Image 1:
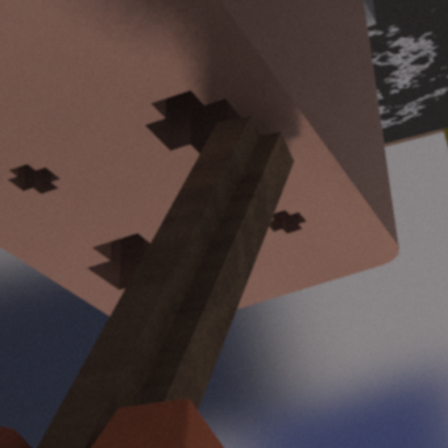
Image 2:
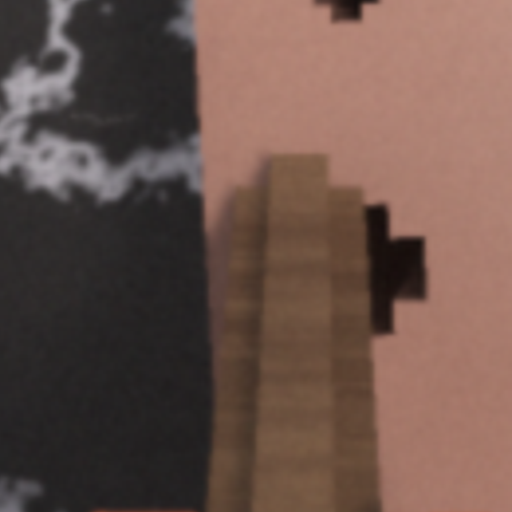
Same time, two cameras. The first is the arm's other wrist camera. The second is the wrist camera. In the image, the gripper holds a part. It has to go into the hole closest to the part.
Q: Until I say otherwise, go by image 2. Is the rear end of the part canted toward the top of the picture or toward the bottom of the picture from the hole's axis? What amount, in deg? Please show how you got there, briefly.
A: Tip at [300, 211]
30 mm back along its center line: [296, 386]
If it were straight, that would be at [244, 250]
The difference has a component of 139.3 px toward the bottom of the picture
At about 13.5 px/mm, that's 139.3 / 13.5 = 10.3 mm
Its rear end leans asin(10.3 / 30) = 20° that way, so its tip points toward the top of the picture
Answer: down, 20 degrees
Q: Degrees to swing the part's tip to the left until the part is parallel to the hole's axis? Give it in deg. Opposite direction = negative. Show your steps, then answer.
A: Tip at [300, 211]
30 mm back along its center line: [296, 386]
If it were straight, that would be at [244, 250]
The difference has a component of 48.3 px to the right
At about 13.67 px/mm, that's 48.3 / 13.67 = 3.5 mm
Its rear end leans asin(3.5 / 30) = 7° that way, so its tip points to the left
Answer: -7
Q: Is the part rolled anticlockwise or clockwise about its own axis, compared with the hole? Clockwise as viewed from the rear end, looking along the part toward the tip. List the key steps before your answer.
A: Across its tip, its midline runs from [237, 211] to [362, 211]
Matched to the hole, that would run from [237, 215] to [362, 207]
So it's rolled about 4° clockwise
Answer: clockwise
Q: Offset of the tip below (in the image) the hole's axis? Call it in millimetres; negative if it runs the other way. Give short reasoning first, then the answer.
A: Tip at [300, 211], hole at [359, 270]
Gap along the axis ≈ 2.3 mm
Pushed straight in, it lands at [303, 208]
Its miss has a component of 61.2 px toward the top of the picture
Scale that way ≈ 11.09 px/mm
Offset = 61.2 / 11.09 = 5.5 mm
Answer: -5.5
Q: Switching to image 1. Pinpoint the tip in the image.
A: [250, 153]
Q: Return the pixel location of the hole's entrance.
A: [197, 125]
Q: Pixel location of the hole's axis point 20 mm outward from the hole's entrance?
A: [196, 244]
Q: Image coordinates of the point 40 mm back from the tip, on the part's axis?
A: [156, 355]
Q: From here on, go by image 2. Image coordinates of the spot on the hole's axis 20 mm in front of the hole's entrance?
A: [333, 303]
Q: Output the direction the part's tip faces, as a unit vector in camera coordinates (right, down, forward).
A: [0.00, -0.24, 0.97]
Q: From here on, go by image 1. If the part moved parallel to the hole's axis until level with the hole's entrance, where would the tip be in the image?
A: [250, 140]
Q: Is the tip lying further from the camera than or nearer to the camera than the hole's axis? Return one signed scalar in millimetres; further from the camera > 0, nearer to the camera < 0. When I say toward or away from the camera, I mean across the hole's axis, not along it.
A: +2.6
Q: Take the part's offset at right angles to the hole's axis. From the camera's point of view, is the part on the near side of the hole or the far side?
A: The far side.
